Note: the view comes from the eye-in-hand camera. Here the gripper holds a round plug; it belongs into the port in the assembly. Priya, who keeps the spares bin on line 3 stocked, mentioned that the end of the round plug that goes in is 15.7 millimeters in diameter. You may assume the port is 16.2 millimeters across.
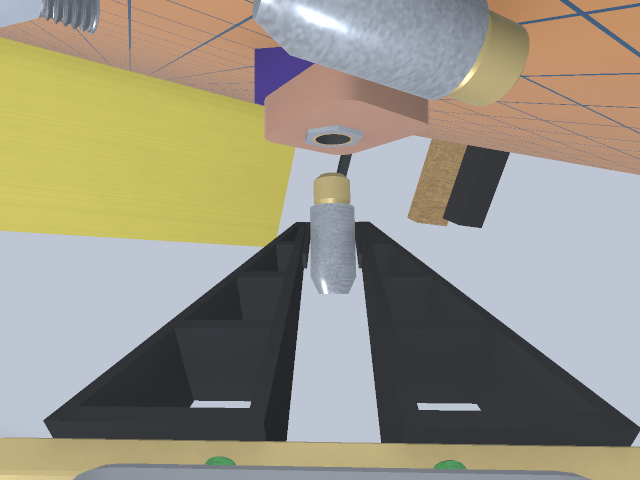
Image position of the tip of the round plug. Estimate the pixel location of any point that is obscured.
[331, 176]

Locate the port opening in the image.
[333, 139]

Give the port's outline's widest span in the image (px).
35

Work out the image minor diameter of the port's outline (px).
11

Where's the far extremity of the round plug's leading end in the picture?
[331, 180]

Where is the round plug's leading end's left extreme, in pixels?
[319, 176]

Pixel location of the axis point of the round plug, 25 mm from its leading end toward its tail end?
[332, 233]

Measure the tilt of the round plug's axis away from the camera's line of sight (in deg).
72

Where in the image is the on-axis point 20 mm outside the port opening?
[333, 182]

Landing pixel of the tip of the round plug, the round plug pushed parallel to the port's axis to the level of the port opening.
[331, 133]

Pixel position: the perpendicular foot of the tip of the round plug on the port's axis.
[333, 180]

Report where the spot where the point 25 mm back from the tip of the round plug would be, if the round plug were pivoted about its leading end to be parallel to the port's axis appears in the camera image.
[331, 234]

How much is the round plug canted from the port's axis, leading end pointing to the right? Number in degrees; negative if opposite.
-1

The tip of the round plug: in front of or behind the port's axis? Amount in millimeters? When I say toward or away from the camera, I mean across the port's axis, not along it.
9 mm in front

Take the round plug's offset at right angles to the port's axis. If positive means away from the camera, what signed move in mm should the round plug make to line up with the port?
+9 mm

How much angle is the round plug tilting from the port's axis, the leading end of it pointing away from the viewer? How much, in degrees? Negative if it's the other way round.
7

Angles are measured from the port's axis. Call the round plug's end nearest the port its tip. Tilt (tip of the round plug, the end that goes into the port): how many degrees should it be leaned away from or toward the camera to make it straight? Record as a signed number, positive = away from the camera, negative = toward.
-7°

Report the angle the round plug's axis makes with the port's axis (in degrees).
7
